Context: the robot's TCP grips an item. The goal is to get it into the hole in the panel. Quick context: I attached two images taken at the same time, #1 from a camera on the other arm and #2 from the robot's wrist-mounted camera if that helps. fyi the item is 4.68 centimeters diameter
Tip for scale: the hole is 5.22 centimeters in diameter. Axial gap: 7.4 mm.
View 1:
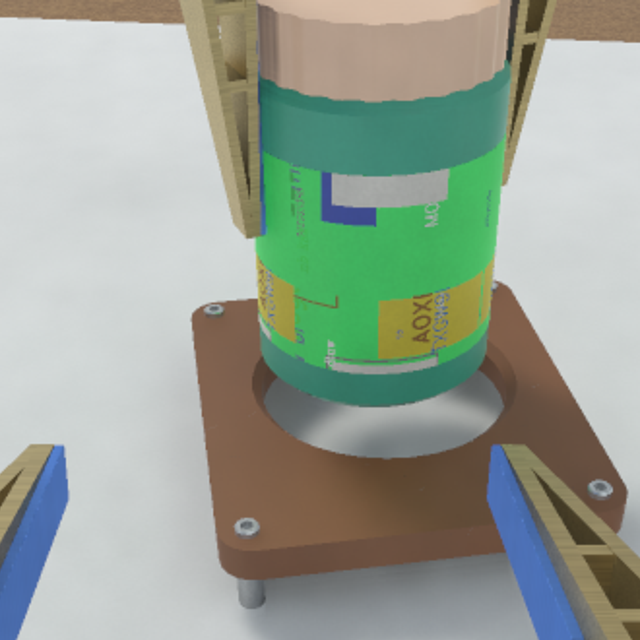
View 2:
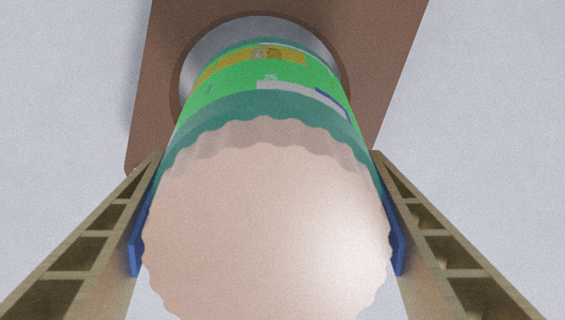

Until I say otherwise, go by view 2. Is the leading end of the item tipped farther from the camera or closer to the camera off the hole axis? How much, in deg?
farther, 0.1 deg

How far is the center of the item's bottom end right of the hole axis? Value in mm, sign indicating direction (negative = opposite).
2.2

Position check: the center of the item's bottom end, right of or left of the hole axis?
right

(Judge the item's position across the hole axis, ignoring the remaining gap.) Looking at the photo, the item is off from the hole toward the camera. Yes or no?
No

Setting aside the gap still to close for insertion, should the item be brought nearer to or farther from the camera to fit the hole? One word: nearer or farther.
nearer

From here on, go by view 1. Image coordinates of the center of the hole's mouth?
[383, 377]

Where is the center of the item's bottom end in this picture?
[372, 348]

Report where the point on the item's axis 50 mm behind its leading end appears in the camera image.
[377, 114]

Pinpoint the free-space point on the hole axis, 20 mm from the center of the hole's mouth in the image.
[385, 295]

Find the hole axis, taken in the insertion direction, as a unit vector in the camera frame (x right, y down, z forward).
[0.02, 0.79, 0.61]

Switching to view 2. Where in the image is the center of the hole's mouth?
[260, 102]

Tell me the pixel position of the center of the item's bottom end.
[267, 113]

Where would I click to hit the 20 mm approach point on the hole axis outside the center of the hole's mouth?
[259, 126]

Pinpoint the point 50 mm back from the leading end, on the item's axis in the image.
[267, 195]

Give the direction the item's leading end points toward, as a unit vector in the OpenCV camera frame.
[-0.02, -0.43, 0.90]

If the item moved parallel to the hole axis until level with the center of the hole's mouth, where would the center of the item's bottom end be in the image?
[267, 105]

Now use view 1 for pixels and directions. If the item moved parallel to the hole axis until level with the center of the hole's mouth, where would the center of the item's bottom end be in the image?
[372, 378]
